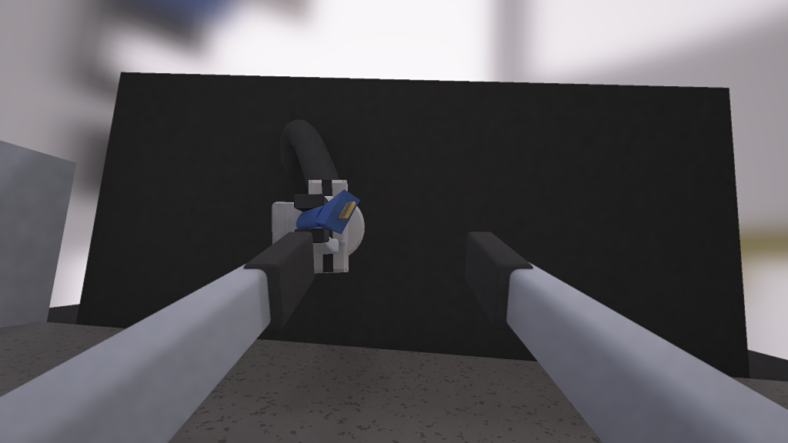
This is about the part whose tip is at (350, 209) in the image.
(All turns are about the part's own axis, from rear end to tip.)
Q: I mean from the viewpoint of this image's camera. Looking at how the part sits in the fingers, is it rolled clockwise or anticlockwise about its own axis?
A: Clockwise
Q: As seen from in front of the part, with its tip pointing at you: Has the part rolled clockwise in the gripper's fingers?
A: Yes
